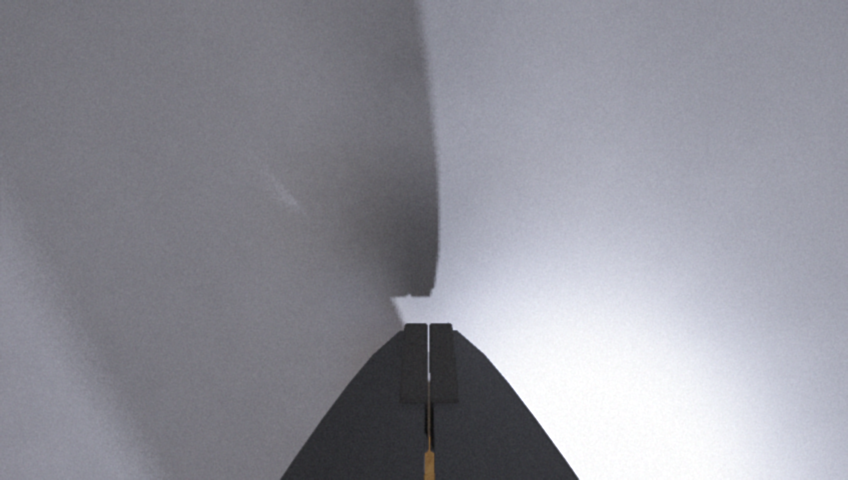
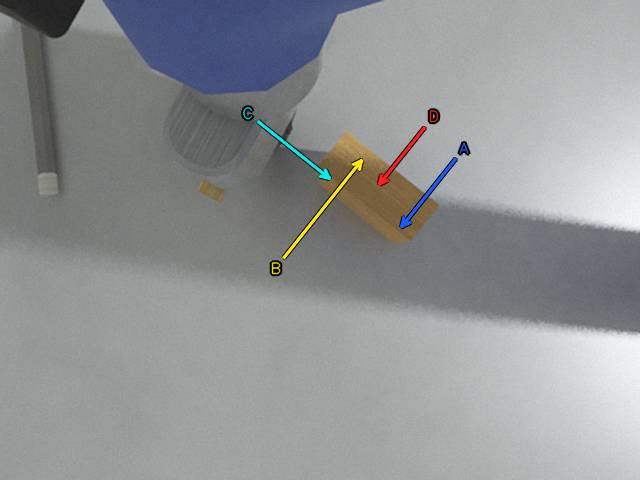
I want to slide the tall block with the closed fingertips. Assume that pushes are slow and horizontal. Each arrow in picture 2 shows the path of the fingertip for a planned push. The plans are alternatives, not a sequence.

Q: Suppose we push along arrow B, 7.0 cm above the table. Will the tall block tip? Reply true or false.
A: true

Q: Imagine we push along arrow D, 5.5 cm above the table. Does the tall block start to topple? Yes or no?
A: Yes
